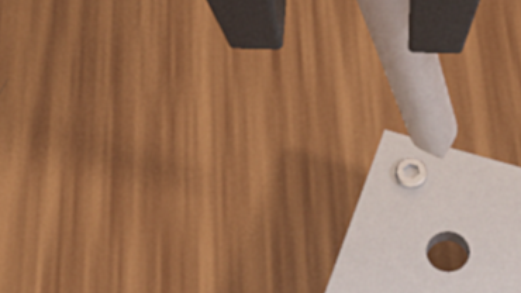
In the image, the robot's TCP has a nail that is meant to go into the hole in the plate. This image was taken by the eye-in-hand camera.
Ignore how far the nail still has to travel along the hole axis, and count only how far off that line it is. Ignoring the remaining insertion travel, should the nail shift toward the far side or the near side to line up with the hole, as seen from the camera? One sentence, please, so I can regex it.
It should shift toward the near side.

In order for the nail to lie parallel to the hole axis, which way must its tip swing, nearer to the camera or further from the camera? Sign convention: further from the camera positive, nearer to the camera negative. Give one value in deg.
-6

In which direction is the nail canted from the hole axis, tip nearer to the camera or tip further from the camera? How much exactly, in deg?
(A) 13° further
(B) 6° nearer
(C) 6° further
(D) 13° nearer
C

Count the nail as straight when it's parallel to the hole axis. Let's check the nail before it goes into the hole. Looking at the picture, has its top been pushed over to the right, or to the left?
Left
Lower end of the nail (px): (441, 155)
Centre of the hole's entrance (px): (447, 251)
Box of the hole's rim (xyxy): [426, 231, 469, 272]
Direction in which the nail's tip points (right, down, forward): [0.19, 0.35, 0.92]
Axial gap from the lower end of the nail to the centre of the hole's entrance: 21.9 mm
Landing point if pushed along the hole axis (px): (436, 230)
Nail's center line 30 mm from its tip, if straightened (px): (452, 3)
